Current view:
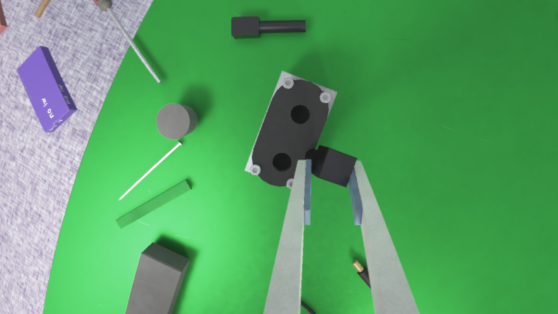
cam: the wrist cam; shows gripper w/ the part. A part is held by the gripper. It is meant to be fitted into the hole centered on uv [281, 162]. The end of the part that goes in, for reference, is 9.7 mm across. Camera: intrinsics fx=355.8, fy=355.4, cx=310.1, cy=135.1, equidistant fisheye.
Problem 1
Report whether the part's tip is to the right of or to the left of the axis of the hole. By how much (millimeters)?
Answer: 18.3 mm right
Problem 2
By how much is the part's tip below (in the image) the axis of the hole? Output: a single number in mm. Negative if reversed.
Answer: -3.4
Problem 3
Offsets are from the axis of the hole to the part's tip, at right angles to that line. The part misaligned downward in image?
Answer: No
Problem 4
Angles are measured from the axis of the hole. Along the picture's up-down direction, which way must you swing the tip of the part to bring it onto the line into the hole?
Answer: Upward
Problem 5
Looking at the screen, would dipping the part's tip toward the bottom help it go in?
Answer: No
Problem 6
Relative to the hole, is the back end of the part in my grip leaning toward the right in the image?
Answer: Yes
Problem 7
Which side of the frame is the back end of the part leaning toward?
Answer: Right
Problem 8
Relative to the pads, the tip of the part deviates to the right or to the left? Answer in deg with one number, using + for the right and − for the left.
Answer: -11
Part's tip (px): (313, 156)
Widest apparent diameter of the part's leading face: 17 px
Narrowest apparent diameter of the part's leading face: 16 px
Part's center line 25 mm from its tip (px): (322, 161)
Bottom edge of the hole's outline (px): (282, 171)
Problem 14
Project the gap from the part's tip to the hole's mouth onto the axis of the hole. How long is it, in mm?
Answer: Unclear from nearly end-on: about 0 to 19 mm. A look from the side would settle it.
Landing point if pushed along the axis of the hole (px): (312, 156)
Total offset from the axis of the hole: 18.6 mm
